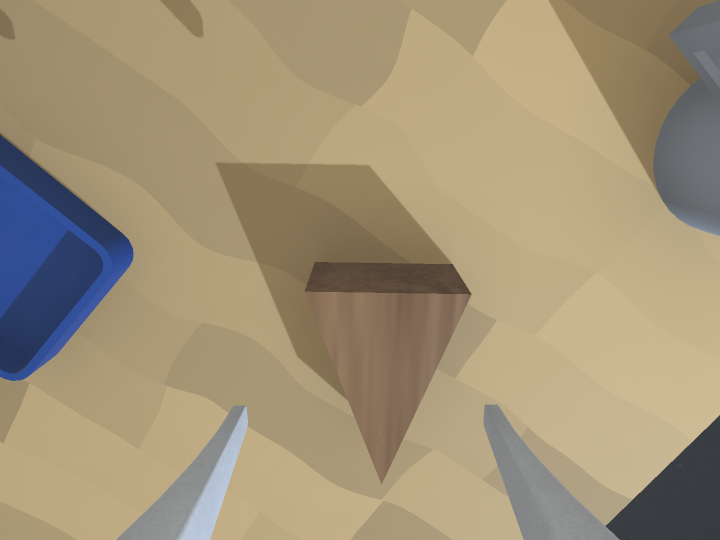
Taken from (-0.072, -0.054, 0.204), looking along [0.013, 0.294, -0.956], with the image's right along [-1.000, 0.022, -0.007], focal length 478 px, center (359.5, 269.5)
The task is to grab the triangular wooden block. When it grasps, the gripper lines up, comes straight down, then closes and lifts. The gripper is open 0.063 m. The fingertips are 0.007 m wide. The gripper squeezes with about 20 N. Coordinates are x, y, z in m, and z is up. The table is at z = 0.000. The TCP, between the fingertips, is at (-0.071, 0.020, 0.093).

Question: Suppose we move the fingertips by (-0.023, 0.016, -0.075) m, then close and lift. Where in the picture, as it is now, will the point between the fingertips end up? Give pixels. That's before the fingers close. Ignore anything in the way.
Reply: (419, 343)

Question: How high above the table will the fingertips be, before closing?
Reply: 0.019 m

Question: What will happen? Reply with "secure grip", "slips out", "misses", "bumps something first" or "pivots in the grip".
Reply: bumps something first

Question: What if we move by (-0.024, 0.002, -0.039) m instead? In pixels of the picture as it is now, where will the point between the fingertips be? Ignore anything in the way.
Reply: (433, 351)

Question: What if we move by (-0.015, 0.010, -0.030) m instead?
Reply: (410, 387)

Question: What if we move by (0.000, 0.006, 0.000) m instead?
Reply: (365, 433)

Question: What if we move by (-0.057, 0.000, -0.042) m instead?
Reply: (528, 341)

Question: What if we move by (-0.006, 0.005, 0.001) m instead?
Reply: (388, 433)

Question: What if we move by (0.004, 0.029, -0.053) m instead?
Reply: (356, 399)

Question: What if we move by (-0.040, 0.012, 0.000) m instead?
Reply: (511, 449)

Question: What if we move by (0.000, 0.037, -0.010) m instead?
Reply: (367, 500)
